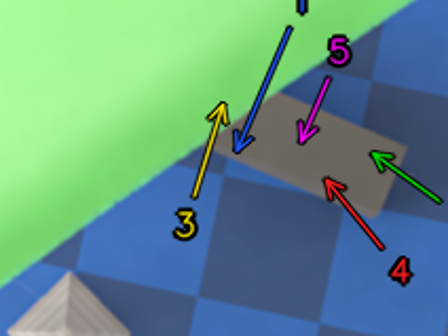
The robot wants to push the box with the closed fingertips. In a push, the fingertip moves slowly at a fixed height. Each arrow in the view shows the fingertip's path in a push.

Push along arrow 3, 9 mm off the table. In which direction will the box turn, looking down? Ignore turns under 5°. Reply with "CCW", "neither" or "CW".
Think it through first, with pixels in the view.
The push goes from [194, 196] to [223, 104].
In the view, it goes mostly up.
The center of mass is at [299, 145].
The push's line passes left of the center of mass.
Pushing up, left of the center of mass, turns it clockwise.
Answer: CW
